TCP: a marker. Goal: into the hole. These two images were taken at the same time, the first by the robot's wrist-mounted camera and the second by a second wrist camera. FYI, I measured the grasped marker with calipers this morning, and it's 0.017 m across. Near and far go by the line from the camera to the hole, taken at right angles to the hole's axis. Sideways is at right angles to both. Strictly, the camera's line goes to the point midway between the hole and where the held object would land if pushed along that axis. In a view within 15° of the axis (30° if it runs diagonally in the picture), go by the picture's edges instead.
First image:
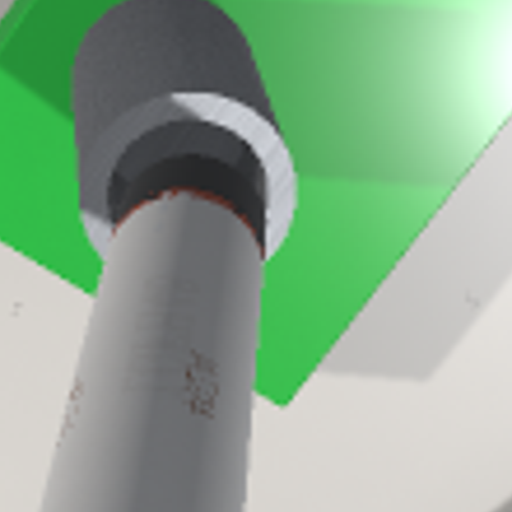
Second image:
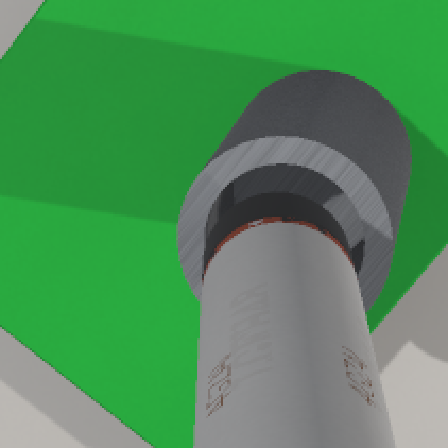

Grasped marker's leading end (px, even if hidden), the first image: [192, 220]
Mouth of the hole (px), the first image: [188, 195]
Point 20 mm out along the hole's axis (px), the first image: [203, 264]
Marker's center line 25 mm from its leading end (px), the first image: [176, 314]
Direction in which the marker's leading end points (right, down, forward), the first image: [-0.04, -0.37, 0.93]
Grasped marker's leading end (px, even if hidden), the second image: [276, 261]
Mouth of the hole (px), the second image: [284, 242]
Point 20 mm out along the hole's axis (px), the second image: [261, 292]
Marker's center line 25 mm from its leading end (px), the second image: [283, 333]
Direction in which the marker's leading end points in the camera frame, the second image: [0.00, -0.21, 0.98]
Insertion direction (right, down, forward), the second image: [0.15, -0.20, 0.97]
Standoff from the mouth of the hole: 8 mm
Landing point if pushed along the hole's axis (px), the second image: [285, 242]
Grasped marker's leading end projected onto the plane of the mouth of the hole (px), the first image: [187, 195]
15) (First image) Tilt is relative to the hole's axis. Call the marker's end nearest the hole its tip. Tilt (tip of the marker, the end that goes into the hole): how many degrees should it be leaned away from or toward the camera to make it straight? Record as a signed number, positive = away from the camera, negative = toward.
-2°
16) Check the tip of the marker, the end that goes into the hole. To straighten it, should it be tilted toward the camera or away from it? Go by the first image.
Toward the camera
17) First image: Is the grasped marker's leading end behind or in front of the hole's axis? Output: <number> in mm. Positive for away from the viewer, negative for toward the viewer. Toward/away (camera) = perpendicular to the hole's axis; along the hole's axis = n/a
0
